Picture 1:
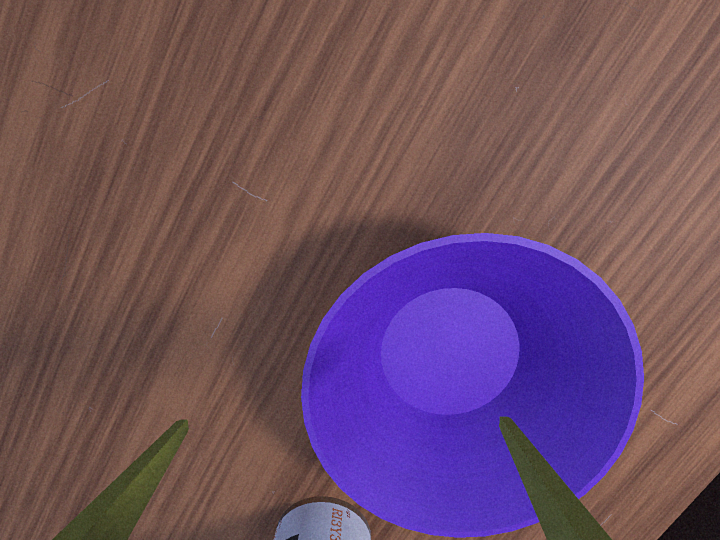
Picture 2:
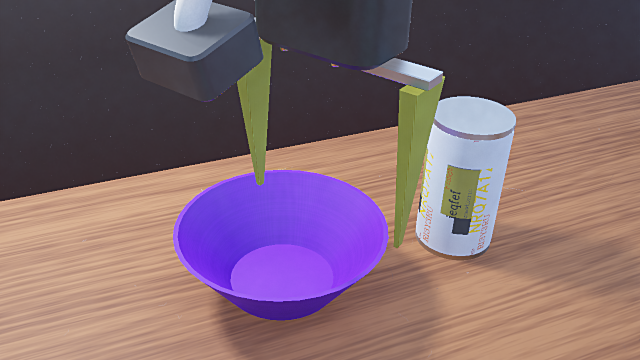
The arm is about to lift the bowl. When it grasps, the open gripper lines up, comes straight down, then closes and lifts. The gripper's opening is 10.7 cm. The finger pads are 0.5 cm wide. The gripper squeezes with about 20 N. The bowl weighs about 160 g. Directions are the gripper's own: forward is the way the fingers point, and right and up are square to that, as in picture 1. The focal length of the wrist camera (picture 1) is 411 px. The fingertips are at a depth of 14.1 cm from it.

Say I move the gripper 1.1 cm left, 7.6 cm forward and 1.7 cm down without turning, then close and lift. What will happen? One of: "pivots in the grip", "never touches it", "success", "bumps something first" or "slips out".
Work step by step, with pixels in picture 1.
Open fingertips: (232, 365) and (432, 363)
Their height above the table: 3.2 cm
Way in: clear.
The fingers overlap it by 2.2 cm from their tips.
Width at the pads: 1.9 cm
Once gripped, the pads press on it about 20° from head-on.
Weight: about 160 g
Center of mass: (456, 369), 7.1 cm horizontally from the middle of where it's gripped
That's more twist than the pads can resist.
Answer: pivots in the grip

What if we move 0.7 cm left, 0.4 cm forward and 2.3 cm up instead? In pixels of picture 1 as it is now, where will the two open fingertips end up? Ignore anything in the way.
(164, 358) and (478, 354)

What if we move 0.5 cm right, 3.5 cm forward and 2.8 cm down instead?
(240, 432) and (481, 429)

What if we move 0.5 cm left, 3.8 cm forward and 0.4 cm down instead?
(213, 380) and (458, 377)

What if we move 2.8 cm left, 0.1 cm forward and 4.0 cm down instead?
(126, 517) and (414, 515)

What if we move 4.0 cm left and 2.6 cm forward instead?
(118, 386) and (379, 383)

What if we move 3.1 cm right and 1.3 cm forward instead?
(285, 402) and (574, 399)

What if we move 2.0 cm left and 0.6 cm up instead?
(127, 411) and (439, 407)
